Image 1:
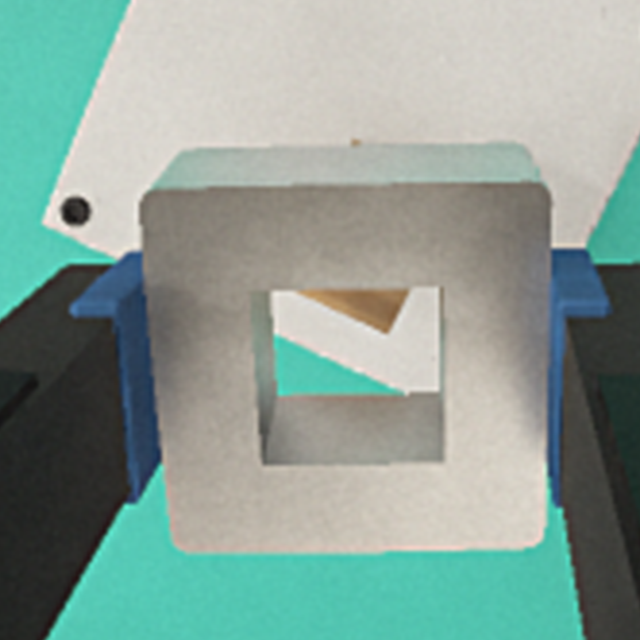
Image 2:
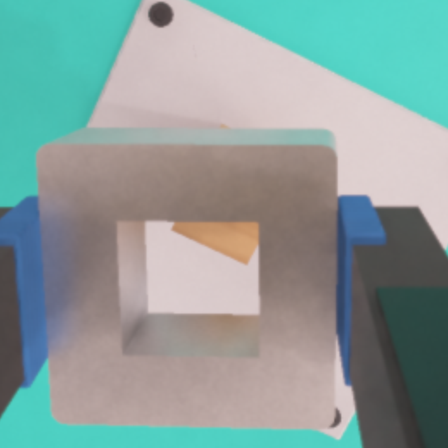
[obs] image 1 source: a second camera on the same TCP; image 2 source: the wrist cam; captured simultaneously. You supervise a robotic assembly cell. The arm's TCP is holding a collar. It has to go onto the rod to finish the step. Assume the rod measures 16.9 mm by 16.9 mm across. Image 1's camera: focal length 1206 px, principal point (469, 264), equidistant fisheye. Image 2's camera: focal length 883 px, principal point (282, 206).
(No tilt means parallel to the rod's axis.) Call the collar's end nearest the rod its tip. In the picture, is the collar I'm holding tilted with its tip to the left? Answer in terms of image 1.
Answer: Yes
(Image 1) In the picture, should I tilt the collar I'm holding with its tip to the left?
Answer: No
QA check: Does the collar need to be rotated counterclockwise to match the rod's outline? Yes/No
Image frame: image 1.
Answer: No
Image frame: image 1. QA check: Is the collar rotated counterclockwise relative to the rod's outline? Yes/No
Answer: Yes
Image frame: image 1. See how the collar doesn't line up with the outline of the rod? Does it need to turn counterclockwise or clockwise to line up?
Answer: clockwise
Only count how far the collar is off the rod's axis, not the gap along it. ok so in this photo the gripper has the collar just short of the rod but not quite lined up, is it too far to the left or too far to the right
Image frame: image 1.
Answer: too far to the right
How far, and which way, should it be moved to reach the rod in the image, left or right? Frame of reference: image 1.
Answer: 1 mm left
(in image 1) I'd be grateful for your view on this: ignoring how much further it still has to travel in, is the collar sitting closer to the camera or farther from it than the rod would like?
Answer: closer
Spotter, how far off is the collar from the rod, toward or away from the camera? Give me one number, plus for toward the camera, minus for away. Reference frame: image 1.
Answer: +1 mm
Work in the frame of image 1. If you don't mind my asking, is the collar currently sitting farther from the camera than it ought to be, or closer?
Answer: closer
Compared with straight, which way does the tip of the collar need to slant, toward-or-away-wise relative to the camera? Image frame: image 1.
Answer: Away from the camera
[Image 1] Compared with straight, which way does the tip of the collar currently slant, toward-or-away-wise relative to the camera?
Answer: Toward the camera
